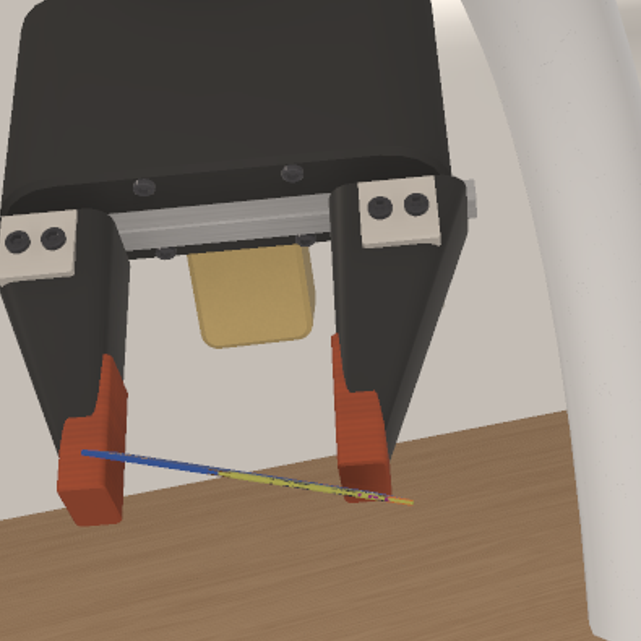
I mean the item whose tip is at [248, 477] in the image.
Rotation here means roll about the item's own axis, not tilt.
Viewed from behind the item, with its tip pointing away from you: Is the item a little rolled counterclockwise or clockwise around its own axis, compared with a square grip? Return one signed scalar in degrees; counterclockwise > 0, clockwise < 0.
14
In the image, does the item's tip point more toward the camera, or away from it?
toward
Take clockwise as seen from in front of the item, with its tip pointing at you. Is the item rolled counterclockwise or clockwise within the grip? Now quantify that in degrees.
clockwise, 14°
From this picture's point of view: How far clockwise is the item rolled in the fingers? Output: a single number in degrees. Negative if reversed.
14
